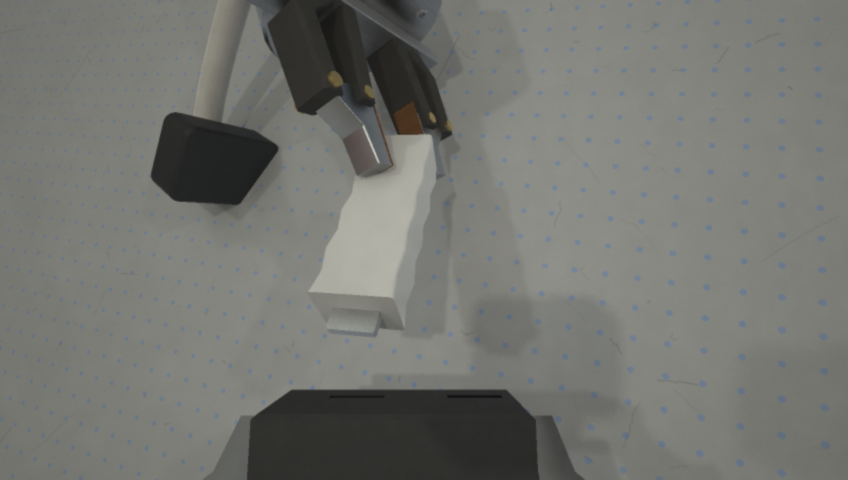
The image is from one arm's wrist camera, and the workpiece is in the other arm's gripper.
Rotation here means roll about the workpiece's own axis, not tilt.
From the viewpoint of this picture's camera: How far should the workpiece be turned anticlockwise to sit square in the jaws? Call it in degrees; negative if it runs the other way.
26
